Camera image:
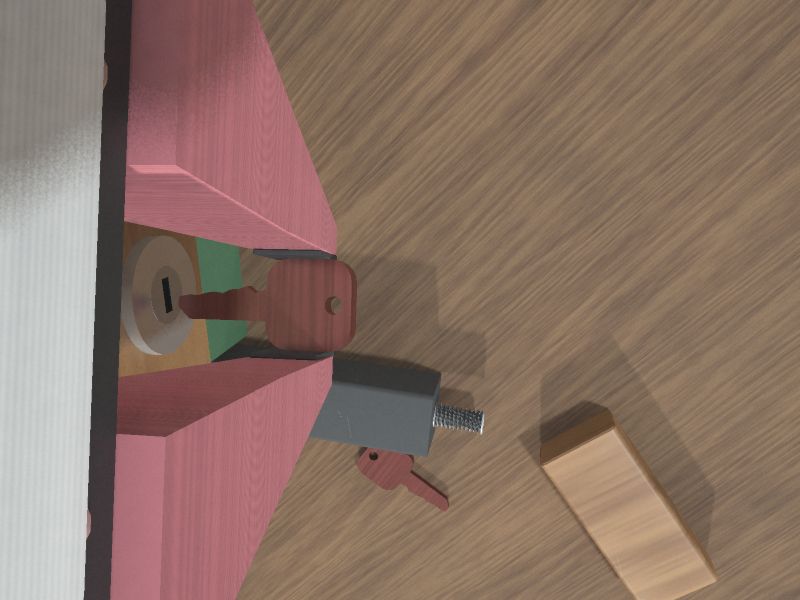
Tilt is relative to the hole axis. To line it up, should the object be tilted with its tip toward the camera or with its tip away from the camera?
Tilt it 5° with its tip toward the camera.

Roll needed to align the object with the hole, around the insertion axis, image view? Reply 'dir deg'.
ccw 16

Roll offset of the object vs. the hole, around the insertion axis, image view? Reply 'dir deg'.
cw 16

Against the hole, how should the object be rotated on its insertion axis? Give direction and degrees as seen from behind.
Anticlockwise 16°

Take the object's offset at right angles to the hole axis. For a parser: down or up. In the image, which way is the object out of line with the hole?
down

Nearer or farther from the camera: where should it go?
farther

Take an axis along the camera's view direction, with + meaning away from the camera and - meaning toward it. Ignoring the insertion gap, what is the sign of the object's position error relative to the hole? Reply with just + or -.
-
